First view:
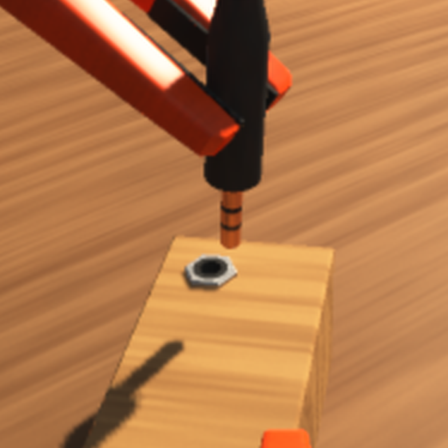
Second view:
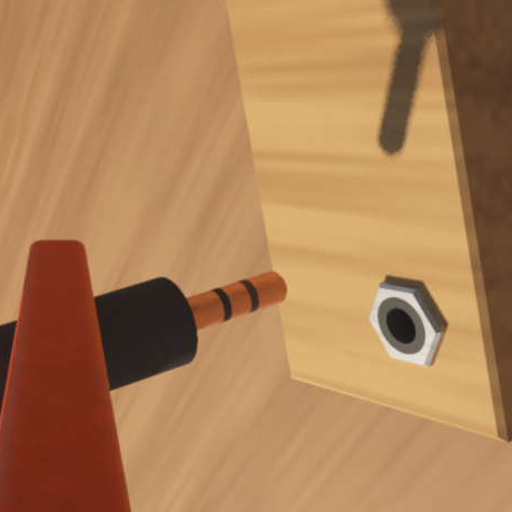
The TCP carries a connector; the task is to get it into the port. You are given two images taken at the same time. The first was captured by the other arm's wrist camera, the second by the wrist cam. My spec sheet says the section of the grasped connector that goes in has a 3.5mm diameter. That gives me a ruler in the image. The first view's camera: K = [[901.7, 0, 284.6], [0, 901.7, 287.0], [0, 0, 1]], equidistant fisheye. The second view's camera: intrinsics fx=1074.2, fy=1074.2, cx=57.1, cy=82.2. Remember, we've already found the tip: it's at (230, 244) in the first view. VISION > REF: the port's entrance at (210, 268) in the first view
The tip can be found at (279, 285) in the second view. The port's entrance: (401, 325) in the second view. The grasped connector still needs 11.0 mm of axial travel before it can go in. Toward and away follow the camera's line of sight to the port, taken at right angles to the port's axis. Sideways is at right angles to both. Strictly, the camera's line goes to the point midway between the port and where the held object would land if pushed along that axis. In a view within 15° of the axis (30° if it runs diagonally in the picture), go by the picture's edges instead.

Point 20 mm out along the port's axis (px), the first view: (202, 174)
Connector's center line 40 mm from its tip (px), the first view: (239, 26)
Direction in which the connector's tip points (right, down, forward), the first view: [-0.07, 0.75, 0.66]
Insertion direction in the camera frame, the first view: [0.02, 0.78, 0.62]
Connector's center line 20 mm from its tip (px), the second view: (122, 336)
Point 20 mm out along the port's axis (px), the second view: (267, 389)
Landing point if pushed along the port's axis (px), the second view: (350, 256)
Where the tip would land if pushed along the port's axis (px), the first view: (233, 295)
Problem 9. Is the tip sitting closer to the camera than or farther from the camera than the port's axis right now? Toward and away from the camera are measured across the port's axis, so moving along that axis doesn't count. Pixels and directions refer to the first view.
Closer
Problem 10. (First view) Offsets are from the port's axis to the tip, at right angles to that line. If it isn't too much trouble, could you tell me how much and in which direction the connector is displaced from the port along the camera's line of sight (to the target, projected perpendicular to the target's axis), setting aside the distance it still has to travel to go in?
8 mm toward the camera
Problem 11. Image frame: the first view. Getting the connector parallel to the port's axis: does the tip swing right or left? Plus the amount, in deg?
Right, 5°
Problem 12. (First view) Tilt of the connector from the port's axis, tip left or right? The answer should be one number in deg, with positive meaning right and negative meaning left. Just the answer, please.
-5
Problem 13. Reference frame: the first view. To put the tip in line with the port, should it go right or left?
Left
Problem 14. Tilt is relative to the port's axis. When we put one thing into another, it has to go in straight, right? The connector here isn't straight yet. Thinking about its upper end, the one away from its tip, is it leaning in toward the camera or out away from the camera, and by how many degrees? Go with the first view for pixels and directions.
In toward the camera, 3 degrees.
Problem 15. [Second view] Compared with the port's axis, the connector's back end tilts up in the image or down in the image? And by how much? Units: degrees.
Up, 4°
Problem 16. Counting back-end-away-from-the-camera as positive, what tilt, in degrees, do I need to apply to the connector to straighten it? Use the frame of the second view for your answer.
-4 degrees
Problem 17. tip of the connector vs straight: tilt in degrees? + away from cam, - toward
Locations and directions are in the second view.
-4°
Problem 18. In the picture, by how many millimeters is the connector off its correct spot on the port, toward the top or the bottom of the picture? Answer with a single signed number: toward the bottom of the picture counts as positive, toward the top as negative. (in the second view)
-9 mm
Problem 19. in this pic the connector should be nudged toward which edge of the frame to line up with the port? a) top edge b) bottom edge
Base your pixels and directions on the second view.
b
